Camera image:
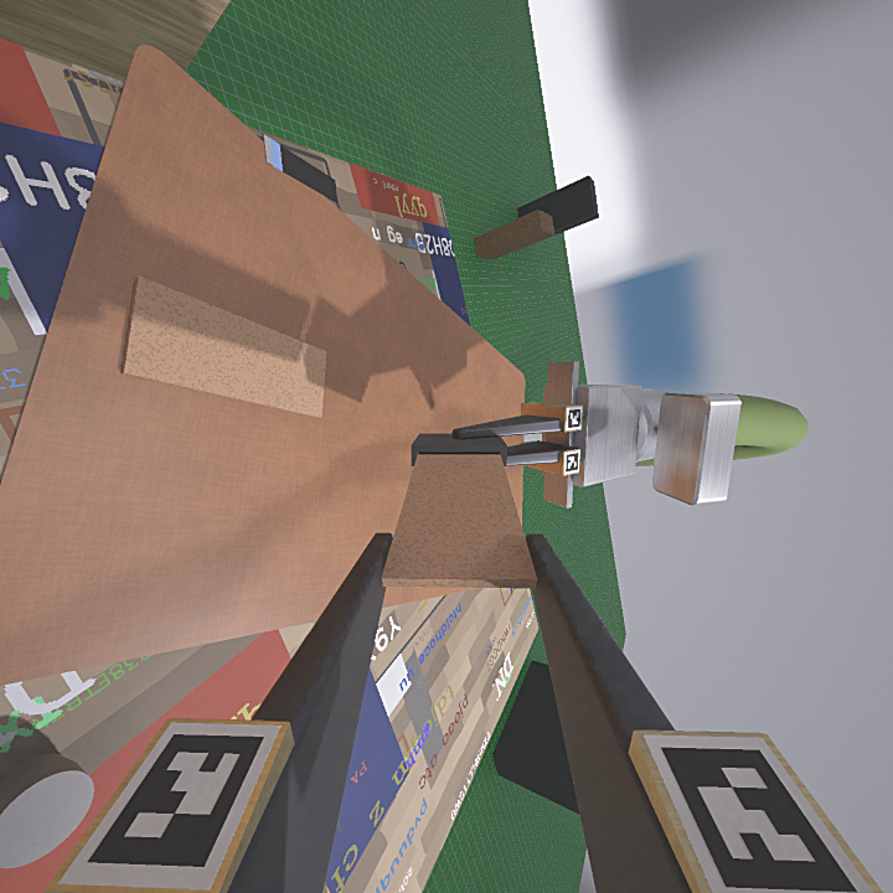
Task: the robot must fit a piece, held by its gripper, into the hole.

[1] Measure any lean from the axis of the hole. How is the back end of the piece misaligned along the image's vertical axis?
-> Tilted down
